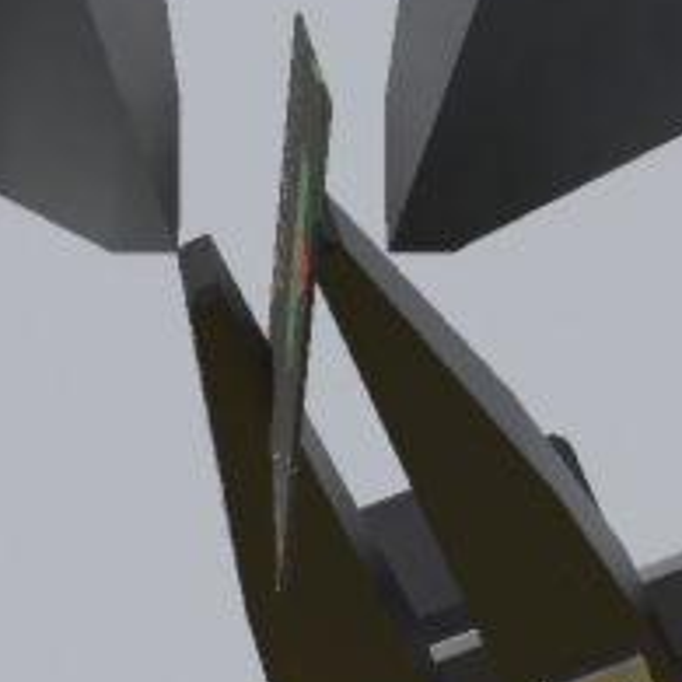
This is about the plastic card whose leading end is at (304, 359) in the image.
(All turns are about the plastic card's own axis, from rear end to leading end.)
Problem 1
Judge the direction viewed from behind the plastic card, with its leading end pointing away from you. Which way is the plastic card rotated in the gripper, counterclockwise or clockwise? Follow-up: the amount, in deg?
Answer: 28° counterclockwise

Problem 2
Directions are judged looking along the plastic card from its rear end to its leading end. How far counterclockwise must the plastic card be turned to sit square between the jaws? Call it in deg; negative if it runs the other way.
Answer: -28

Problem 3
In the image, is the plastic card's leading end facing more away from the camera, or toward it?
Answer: Toward
